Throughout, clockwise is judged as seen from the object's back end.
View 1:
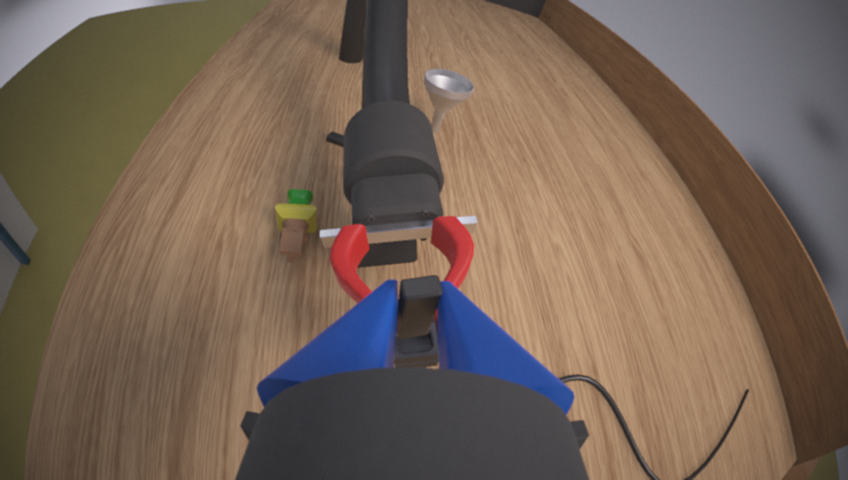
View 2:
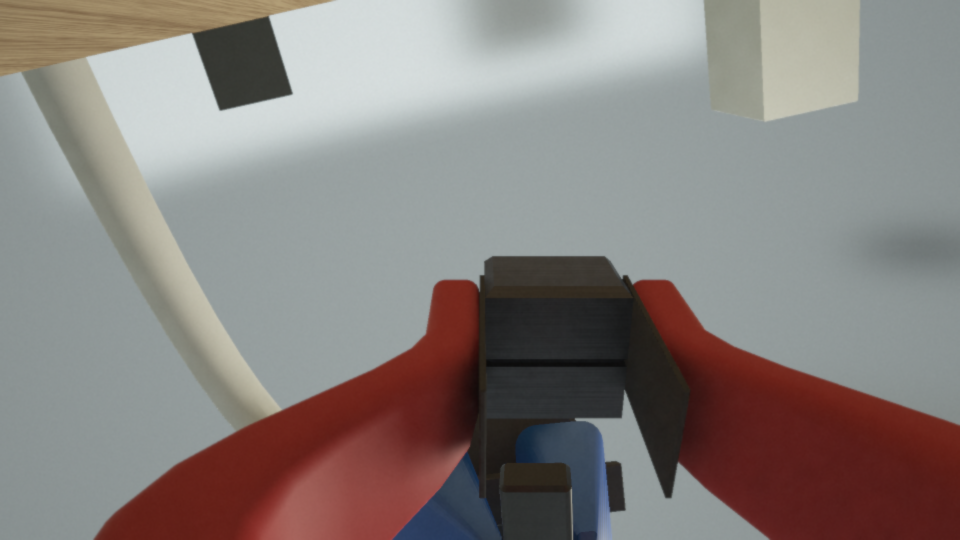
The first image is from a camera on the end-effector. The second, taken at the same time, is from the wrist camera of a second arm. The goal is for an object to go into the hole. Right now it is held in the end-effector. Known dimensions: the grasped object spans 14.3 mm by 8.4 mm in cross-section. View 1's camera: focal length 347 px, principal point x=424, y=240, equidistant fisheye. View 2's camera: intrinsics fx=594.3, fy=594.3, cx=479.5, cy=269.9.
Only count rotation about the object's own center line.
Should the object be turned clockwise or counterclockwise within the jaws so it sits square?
Clockwise
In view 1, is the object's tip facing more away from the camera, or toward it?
Away
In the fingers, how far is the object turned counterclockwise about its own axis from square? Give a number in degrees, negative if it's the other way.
14
